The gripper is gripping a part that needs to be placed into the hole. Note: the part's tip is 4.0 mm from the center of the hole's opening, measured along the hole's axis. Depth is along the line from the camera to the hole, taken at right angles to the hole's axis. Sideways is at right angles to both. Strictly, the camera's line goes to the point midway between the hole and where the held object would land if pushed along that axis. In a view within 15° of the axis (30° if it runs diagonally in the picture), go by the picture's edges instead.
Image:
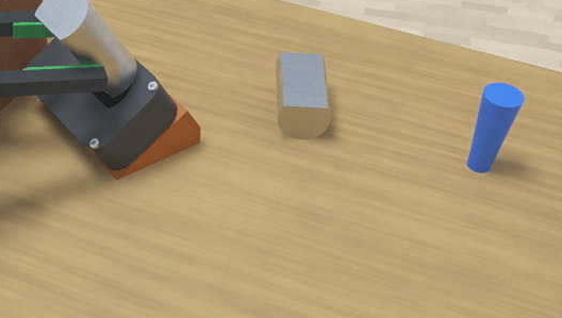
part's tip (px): x=111, y=74
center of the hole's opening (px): x=107, y=85
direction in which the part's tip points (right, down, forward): [0.35, 0.38, 0.86]
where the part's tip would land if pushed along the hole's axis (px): x=114, y=78
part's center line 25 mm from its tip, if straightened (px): x=90, y=50
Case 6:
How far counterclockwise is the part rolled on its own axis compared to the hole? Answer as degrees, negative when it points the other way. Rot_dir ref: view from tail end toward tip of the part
-1
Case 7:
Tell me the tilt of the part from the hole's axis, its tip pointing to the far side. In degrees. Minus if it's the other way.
1
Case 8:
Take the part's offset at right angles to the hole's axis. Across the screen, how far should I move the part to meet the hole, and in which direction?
6.0 mm to the left
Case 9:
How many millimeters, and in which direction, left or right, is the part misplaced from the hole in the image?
6.0 mm, right
